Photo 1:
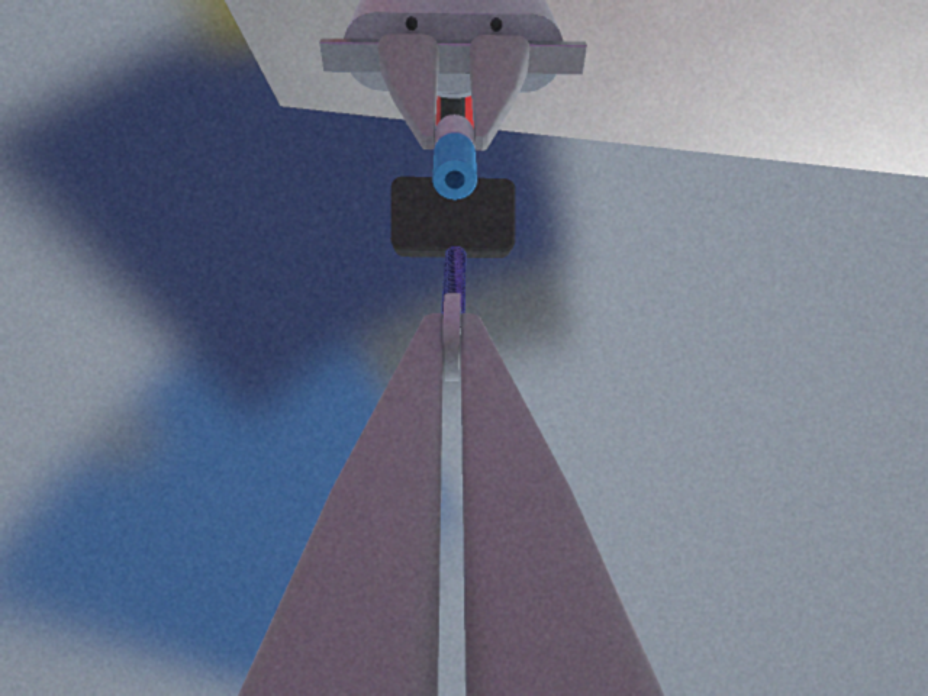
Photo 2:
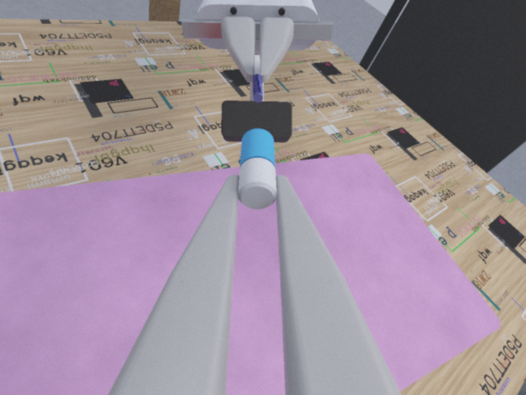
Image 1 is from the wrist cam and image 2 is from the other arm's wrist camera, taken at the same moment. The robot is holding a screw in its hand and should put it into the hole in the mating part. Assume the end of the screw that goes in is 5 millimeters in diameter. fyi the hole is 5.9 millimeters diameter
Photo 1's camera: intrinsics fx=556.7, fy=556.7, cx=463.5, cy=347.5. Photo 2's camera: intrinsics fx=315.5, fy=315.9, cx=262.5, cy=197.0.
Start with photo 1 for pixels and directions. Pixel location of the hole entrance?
[454, 179]
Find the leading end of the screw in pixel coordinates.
[455, 254]
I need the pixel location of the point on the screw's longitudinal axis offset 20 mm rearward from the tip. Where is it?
[453, 308]
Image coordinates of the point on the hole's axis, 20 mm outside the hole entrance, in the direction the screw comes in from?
[455, 217]
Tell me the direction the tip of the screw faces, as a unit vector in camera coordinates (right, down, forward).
[0.01, -0.69, 0.73]
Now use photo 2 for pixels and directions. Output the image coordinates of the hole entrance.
[257, 142]
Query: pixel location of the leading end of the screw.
[258, 97]
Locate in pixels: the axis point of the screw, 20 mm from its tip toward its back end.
[257, 80]
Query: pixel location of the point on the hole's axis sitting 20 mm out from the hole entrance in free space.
[257, 115]
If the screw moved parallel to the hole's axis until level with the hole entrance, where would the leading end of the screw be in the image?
[257, 145]
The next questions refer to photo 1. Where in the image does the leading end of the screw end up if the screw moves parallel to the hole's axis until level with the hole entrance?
[454, 174]
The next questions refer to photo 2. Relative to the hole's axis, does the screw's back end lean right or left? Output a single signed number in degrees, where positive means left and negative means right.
+2
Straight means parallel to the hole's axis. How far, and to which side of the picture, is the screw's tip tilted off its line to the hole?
2° to the right
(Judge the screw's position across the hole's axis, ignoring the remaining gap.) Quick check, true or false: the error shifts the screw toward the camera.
False
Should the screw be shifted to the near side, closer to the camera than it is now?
Yes
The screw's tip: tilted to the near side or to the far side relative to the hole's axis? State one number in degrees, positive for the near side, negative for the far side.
+1
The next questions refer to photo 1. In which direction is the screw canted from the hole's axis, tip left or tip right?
Right
